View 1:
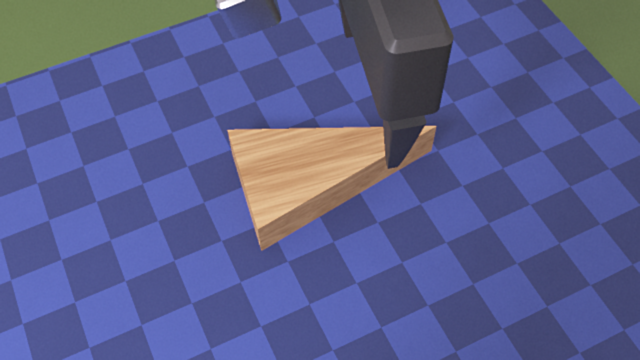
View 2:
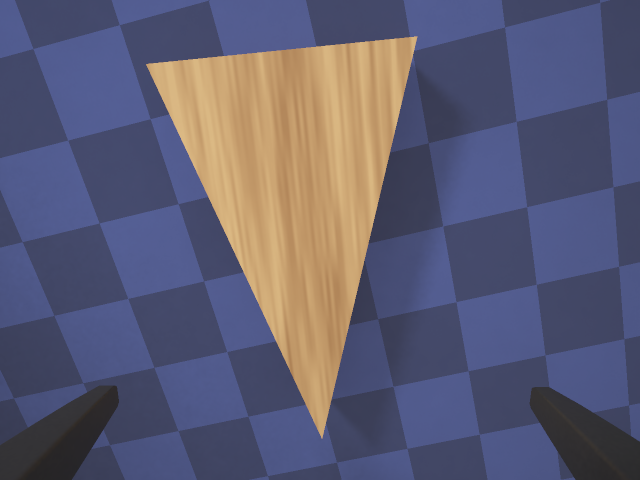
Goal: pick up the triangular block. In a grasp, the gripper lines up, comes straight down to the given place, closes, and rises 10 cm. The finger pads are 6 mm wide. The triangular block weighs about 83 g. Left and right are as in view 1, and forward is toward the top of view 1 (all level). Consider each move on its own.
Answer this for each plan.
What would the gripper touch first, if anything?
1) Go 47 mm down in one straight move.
Nothing
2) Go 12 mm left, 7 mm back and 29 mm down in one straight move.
Nothing
